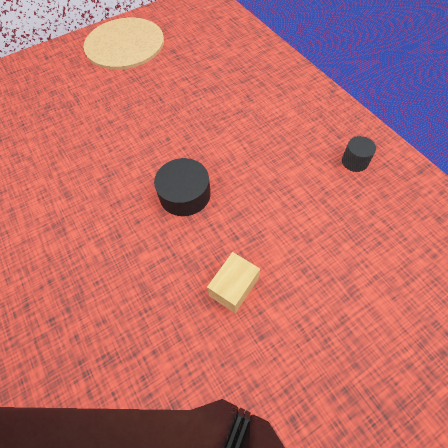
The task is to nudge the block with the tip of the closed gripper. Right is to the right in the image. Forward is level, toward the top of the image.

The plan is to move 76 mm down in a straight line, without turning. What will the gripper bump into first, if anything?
Nothing
